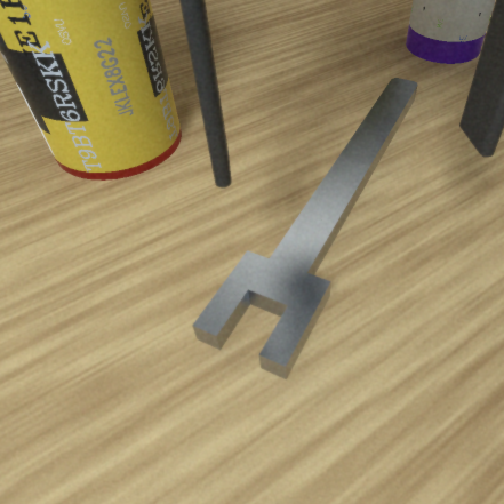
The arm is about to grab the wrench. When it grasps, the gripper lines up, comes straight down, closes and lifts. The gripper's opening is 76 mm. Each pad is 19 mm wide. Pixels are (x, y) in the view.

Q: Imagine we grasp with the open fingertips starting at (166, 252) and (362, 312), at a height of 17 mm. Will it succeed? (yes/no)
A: no
